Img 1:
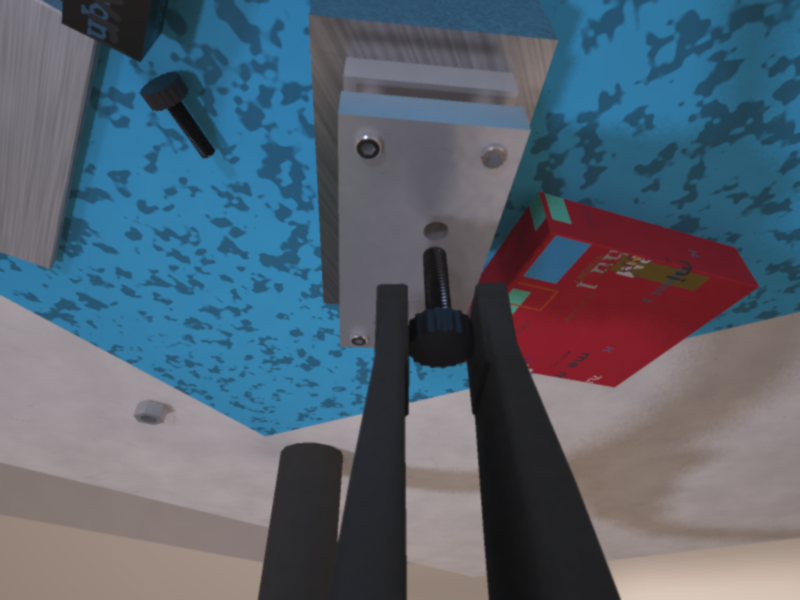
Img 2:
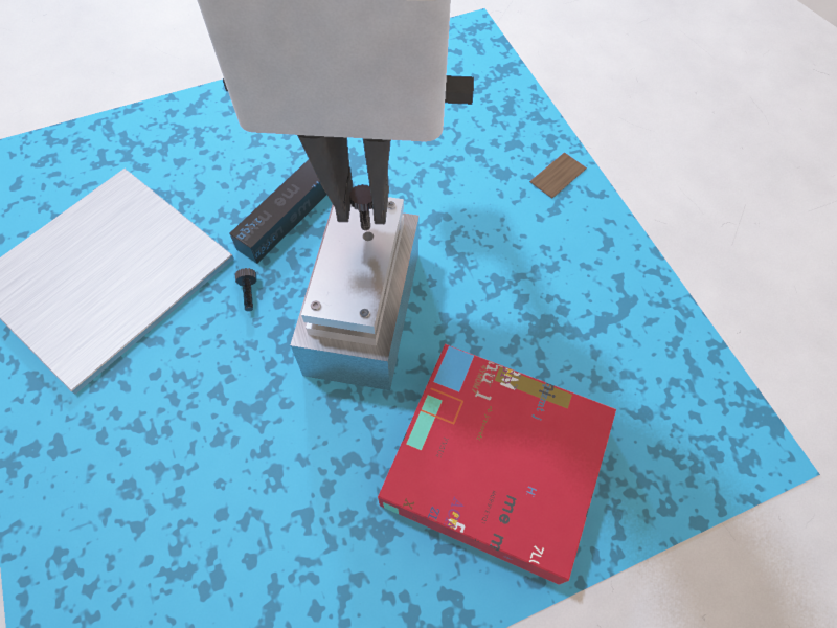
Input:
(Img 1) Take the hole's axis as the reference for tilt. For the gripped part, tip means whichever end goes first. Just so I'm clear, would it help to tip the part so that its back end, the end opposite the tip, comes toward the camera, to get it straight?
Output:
No
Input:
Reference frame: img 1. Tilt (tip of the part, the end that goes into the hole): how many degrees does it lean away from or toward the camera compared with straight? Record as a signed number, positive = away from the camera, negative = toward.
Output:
2°
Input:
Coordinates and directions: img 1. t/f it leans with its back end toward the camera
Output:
true
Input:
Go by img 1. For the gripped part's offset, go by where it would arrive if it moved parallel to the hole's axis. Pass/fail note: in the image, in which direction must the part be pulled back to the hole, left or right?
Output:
Right
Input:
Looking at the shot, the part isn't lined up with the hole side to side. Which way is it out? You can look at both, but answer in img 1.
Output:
Left
